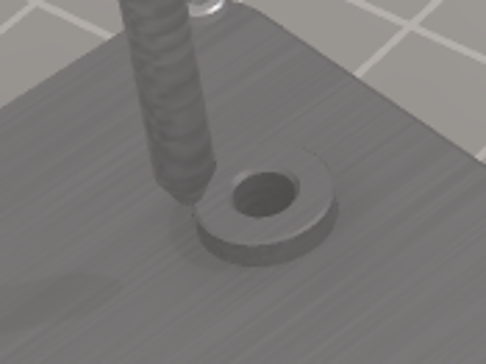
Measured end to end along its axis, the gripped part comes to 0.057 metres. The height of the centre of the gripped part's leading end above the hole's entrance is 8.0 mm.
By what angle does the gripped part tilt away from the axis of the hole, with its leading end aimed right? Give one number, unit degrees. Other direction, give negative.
0
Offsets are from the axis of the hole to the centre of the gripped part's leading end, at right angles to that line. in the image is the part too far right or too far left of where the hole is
too far left
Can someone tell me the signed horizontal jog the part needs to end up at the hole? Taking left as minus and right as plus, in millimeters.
+8.1 mm
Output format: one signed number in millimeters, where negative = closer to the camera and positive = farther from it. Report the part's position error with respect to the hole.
-6.4
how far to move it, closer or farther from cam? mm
farther, 6.4 mm
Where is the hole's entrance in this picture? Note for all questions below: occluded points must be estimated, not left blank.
[263, 191]
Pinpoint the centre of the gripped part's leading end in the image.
[189, 194]
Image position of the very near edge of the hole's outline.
[267, 212]
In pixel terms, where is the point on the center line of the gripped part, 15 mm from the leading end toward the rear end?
[170, 96]
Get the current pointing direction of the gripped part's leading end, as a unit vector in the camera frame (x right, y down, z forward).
[-0.01, 0.78, 0.63]
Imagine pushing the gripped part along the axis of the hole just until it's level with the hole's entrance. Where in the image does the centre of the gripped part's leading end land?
[198, 244]
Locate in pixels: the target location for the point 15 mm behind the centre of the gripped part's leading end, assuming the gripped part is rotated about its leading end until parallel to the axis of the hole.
[170, 96]
